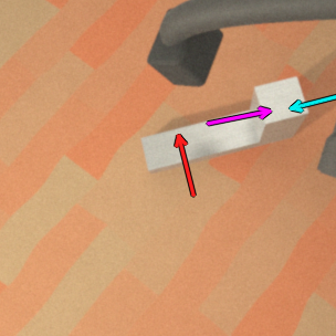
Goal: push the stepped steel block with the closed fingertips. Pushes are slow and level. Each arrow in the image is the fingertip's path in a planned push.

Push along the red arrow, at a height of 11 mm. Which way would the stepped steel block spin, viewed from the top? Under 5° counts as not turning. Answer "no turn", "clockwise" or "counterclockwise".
clockwise
